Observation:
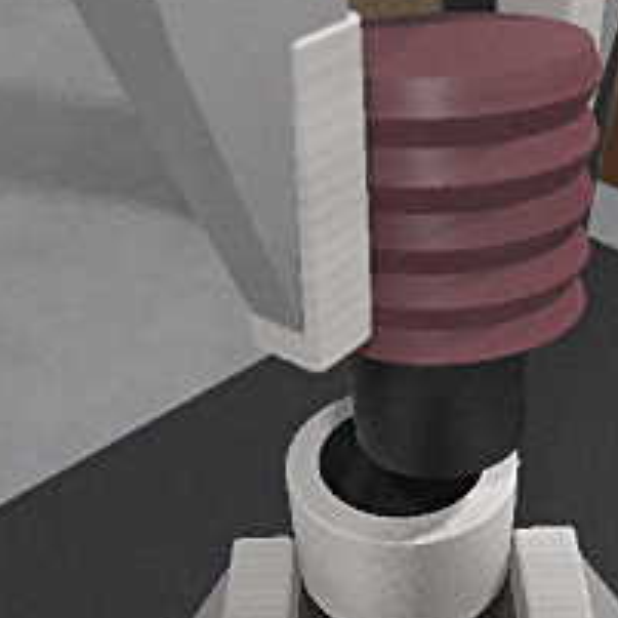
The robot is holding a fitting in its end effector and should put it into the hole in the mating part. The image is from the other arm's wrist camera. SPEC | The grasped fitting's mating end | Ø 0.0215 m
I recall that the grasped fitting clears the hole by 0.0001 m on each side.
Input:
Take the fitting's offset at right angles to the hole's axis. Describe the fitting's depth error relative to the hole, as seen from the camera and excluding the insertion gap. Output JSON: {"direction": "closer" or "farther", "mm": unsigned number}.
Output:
{"direction": "closer", "mm": 4}
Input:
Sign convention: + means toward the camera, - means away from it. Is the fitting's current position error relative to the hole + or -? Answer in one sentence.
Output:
The error is +.
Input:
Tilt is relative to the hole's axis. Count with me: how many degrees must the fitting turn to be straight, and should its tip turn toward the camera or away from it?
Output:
9.1 degrees, away from the camera.
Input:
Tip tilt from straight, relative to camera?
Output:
9.1° toward the camera.
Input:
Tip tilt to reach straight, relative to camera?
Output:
9.1° away from the camera.
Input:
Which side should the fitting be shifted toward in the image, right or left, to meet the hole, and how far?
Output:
Left, 5 mm
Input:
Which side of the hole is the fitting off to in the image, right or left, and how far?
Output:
Right, 5 mm
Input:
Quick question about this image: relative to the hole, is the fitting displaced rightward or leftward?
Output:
It's displaced rightward.
